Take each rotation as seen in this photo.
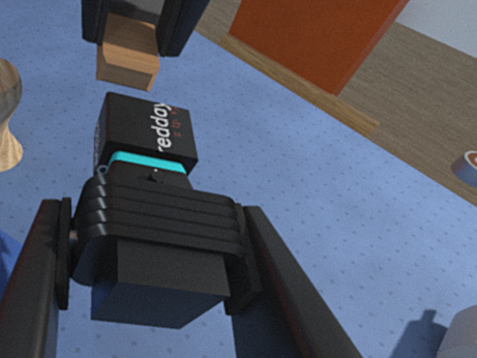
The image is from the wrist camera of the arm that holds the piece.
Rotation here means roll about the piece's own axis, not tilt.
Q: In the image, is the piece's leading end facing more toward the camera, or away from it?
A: away

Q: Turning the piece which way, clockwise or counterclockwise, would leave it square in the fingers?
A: counterclockwise

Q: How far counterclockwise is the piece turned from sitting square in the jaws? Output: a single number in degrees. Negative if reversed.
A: -12
